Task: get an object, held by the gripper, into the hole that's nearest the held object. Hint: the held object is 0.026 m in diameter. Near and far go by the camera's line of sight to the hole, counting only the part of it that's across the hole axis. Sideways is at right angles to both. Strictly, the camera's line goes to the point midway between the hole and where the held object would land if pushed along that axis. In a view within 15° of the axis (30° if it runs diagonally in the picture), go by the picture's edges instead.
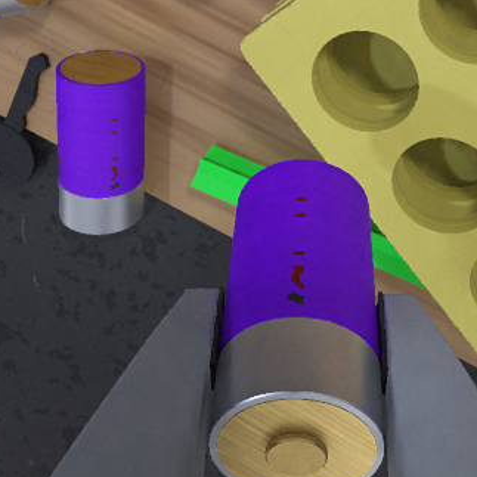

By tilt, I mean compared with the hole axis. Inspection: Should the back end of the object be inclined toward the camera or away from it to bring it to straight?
The back end should be inclined 5° toward the camera.
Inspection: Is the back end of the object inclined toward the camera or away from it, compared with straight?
The back end is inclined 5° away from the camera.
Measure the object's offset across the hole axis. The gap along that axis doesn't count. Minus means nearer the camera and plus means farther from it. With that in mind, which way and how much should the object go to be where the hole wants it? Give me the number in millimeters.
-8.2 mm
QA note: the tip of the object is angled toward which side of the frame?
Left
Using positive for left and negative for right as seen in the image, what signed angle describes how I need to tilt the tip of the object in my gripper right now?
-17°
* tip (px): (303, 209)
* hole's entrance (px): (364, 82)
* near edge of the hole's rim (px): (387, 37)
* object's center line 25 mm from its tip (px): (300, 312)
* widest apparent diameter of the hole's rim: 110 px
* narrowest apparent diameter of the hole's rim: 98 px
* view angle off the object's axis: 43°
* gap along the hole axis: 46.0 mm
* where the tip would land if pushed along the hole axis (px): (353, 110)
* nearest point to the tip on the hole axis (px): (315, 175)
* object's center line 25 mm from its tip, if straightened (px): (263, 286)
